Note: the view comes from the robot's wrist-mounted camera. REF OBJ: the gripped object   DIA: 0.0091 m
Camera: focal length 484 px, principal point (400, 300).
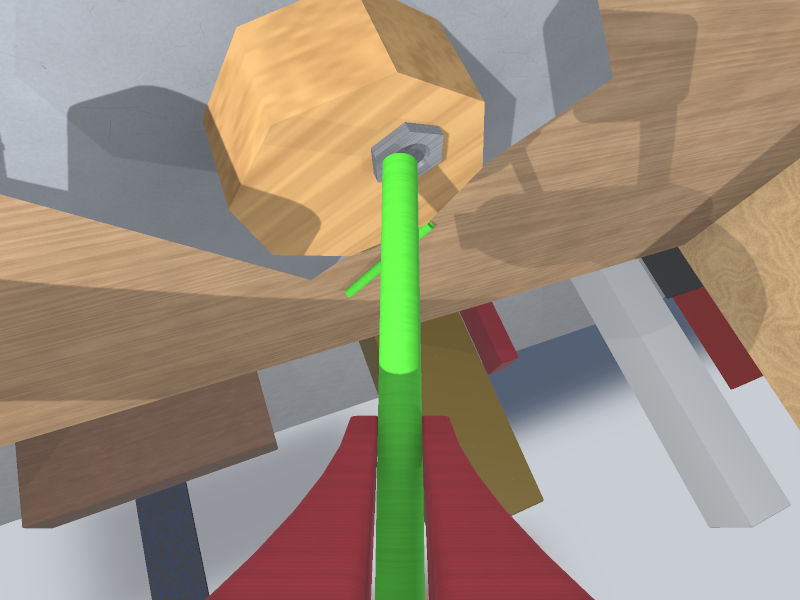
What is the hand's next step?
Tilt the gripped object's back end 20 degrees to the right and 7 degrees away from the viewer, pivoting on its leading end. Move the gripped object 2.8 mm to the right and 2.5 mm away from the viewer. Then push it straight in.
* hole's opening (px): (409, 159)
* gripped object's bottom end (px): (400, 164)
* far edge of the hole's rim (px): (413, 169)
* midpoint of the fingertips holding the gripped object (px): (400, 423)
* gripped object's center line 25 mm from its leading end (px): (400, 250)
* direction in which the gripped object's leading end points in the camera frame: [0.00, -0.92, 0.39]
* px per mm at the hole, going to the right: 3.8
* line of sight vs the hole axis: 56 degrees
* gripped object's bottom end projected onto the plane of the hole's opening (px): (397, 159)
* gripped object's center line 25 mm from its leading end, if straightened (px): (437, 245)
